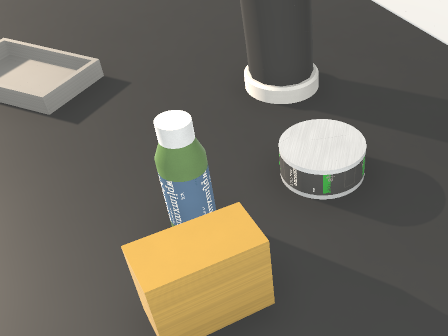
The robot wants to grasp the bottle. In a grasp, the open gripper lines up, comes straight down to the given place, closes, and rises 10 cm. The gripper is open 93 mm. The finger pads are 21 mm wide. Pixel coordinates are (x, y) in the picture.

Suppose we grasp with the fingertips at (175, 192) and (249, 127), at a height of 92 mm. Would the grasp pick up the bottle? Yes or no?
No
